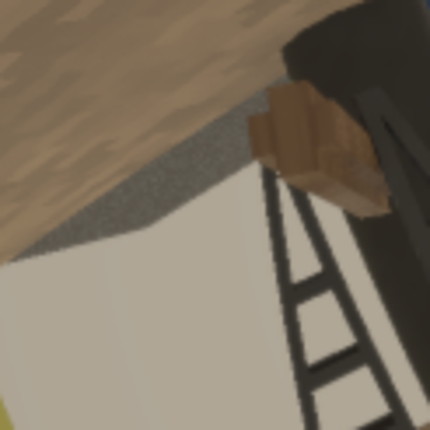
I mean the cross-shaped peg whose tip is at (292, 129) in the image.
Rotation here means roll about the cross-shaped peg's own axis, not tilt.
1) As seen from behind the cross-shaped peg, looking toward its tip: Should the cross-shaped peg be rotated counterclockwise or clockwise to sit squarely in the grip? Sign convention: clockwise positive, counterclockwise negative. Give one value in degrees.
14.7
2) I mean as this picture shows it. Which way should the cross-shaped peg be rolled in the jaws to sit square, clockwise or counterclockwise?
counterclockwise
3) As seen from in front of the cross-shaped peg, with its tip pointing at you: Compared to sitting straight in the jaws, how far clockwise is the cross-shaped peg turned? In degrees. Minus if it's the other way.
14.7
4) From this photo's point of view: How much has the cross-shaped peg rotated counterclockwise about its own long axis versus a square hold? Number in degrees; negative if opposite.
-14.7
